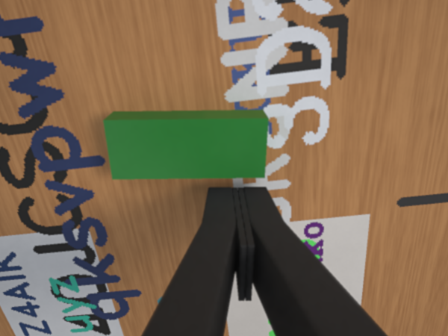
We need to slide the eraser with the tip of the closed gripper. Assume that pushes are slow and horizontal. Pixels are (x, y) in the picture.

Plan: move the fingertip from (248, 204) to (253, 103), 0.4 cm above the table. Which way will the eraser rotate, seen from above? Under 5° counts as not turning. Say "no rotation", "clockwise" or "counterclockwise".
counterclockwise
